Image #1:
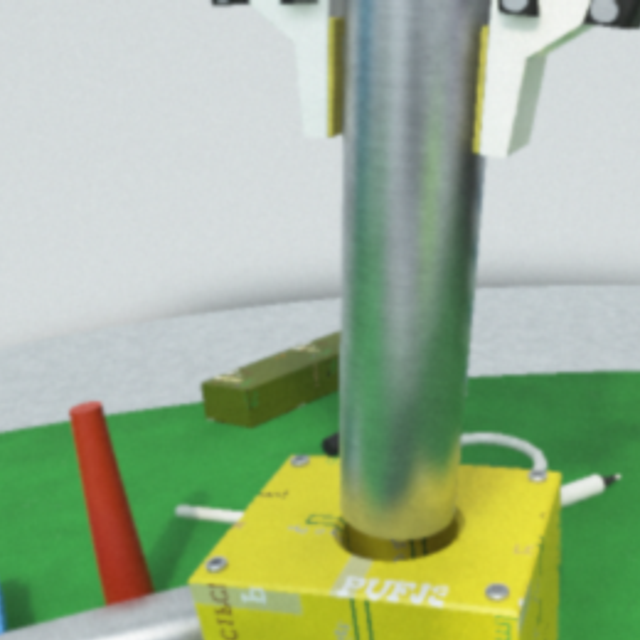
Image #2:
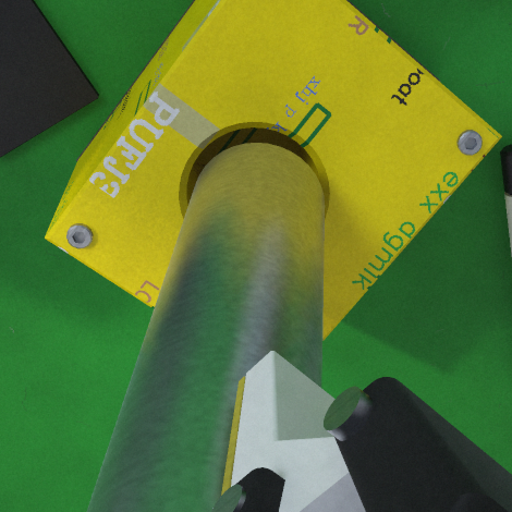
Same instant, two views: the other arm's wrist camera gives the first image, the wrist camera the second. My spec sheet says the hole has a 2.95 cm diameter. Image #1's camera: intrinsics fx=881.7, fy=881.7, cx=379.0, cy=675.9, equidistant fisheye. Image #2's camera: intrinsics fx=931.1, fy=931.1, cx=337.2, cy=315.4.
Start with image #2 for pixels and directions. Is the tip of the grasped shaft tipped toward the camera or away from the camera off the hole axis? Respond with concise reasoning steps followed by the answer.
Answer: Tip at [259, 205]
50 mm back along its center line: [238, 326]
If it were straight, that would be at [275, 302]
The difference has a component of 18.6 px away from the camera
At about 5.48 px/mm, that's 18.6 / 5.48 = 3.4 mm
Its tail end leans asin(3.4 / 50) = 4° that way, so its tip points toward the camera
=> Toward
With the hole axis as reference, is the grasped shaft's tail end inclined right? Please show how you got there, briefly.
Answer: Tip at [259, 205]
50 mm back along its center line: [238, 326]
If it were straight, that would be at [275, 302]
The difference has a component of 40.8 px left
At about 6.08 px/mm, that's 40.8 / 6.08 = 6.7 mm
Its tail end leans asin(6.7 / 50) = 8° that way, so its tip points right
=> No
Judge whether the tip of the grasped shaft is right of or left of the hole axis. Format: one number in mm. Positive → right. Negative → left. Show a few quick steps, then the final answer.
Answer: Tip at [259, 205], hole at [255, 196]
Gap along the axis ≈ 5.2 mm
Pushed straight in, it lands at [257, 197]
Its miss has a component of 2.4 px right
Scale that way ≈ 4.61 px/mm
Offset = 2.4 / 4.61 = 0.5 mm
=> 0.5
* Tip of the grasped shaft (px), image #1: [397, 505]
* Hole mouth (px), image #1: [398, 525]
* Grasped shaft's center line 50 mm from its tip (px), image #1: [406, 314]
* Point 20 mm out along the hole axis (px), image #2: [260, 227]
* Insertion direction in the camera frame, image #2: [-0.13, -0.43, 0.90]
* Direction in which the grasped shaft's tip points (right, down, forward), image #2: [-0.01, -0.50, 0.86]
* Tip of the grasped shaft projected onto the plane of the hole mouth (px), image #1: [399, 524]
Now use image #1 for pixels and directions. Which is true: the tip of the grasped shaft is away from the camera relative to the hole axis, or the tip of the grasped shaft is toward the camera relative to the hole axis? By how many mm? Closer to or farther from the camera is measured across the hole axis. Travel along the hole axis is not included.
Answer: Away, 0.6 mm
